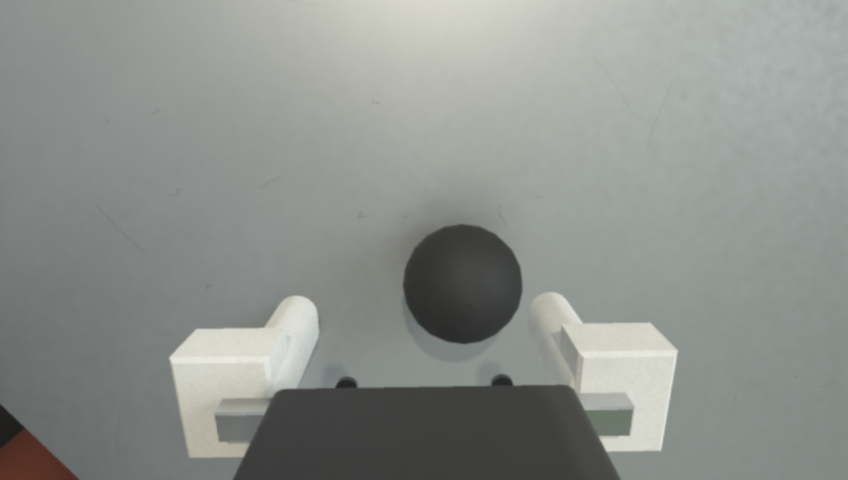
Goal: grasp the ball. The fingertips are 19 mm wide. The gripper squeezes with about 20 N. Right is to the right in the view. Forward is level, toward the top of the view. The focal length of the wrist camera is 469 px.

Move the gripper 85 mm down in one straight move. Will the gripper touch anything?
Yes
